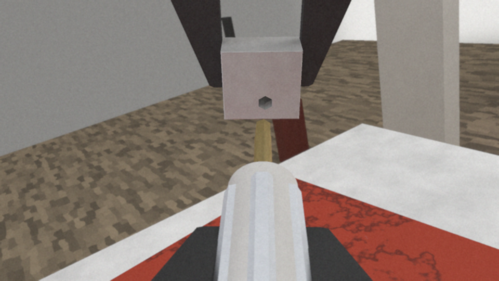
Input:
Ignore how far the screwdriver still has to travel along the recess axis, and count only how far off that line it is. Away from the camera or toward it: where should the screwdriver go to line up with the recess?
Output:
Toward it
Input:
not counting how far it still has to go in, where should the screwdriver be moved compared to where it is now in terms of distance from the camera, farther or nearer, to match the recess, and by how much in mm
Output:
nearer, 4 mm
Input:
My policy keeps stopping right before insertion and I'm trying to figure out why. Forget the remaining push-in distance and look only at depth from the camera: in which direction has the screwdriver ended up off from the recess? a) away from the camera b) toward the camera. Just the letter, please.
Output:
a
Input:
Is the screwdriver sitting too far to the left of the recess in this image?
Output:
Yes
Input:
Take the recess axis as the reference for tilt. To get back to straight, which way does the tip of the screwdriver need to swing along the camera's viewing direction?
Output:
Toward the camera
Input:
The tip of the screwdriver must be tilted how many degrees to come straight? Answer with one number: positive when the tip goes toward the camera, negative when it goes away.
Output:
+2°
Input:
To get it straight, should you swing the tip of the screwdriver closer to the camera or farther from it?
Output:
closer
